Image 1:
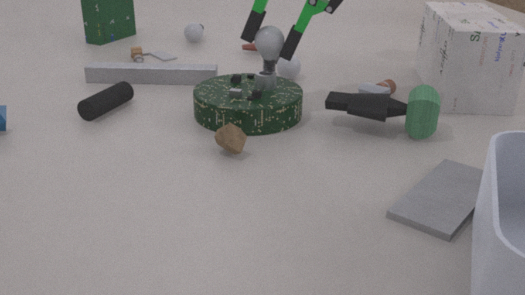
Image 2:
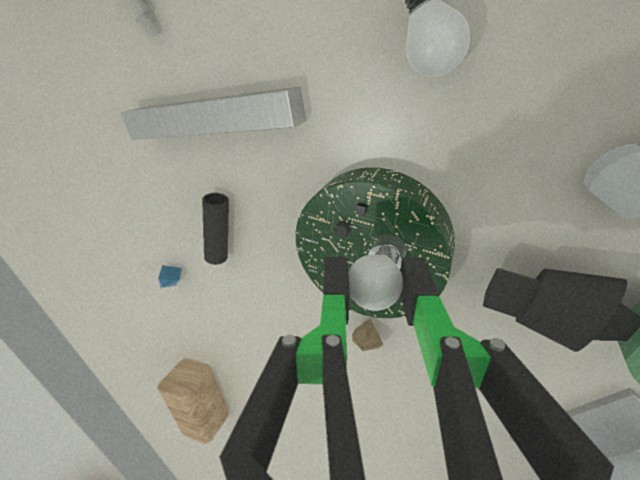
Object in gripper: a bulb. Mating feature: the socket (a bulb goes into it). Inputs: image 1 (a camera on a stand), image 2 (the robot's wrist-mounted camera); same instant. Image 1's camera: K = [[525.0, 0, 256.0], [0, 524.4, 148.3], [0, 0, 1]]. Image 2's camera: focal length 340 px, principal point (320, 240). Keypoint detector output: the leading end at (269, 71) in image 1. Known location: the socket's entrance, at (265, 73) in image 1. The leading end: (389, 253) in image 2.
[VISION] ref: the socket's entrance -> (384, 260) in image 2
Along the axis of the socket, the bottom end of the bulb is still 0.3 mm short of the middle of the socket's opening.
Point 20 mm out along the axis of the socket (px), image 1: (266, 51)
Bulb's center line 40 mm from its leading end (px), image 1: (269, 26)
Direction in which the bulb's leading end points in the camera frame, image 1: [0.00, 0.91, 0.41]
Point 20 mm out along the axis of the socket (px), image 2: (374, 281)
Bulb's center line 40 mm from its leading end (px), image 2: (366, 297)
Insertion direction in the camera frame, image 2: [0.40, -0.49, 0.78]
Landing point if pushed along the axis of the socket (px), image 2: (389, 253)
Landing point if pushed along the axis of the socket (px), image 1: (269, 71)
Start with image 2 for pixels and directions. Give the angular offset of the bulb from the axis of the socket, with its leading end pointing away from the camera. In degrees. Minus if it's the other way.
1
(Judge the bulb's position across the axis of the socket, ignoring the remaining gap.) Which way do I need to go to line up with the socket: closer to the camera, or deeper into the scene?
Deeper into the scene.
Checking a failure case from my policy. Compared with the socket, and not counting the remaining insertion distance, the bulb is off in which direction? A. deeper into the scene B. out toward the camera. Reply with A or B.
B
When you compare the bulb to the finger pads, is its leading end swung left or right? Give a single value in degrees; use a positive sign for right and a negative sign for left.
23
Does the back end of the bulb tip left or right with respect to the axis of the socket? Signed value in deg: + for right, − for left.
-1
